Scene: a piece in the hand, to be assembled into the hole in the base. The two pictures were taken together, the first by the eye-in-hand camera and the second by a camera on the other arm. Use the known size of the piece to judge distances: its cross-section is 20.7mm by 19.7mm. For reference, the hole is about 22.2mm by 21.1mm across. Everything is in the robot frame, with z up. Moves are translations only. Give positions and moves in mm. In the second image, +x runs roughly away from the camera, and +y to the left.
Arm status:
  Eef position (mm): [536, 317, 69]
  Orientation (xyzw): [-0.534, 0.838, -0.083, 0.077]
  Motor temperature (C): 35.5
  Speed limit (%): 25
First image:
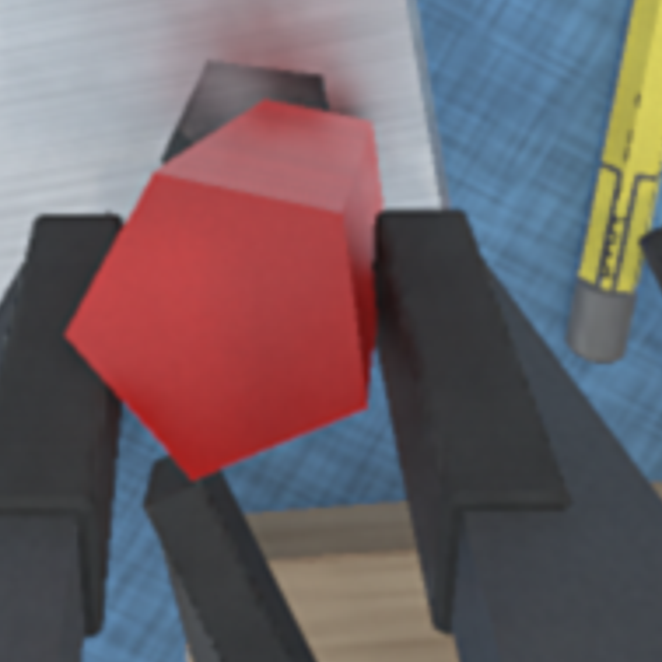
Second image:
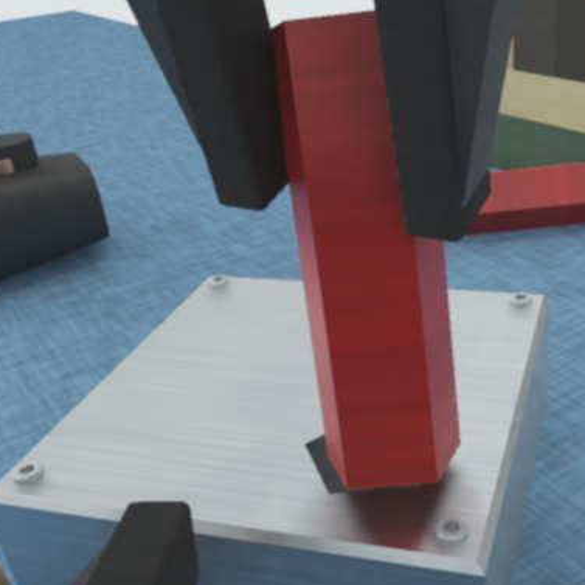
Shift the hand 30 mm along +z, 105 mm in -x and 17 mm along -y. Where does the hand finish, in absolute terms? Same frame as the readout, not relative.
[431, 300, 99]
